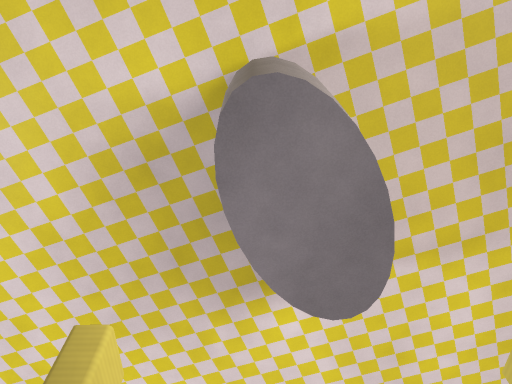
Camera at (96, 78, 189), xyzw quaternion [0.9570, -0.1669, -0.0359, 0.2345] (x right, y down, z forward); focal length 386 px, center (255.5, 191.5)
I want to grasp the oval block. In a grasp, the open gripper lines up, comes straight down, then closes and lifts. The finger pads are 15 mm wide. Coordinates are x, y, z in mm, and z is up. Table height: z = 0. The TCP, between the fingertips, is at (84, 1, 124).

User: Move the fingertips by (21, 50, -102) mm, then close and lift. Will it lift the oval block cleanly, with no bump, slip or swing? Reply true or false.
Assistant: false
